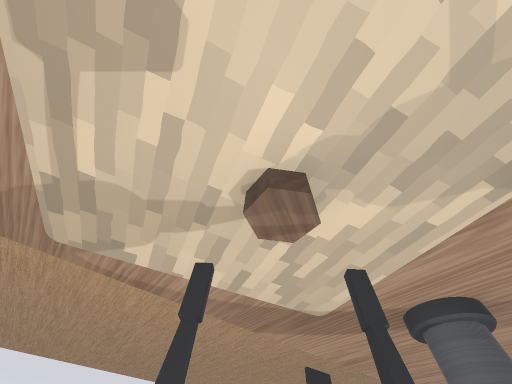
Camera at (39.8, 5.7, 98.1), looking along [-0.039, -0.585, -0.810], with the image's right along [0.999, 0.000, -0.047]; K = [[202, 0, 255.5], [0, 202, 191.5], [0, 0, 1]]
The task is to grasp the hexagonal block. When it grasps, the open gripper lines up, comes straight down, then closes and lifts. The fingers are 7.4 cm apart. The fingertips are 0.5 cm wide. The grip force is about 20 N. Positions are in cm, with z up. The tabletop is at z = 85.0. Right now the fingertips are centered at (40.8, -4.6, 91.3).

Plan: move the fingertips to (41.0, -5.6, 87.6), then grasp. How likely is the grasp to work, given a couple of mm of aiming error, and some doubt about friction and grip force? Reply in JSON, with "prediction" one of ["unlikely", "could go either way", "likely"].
{"prediction": "could go either way"}
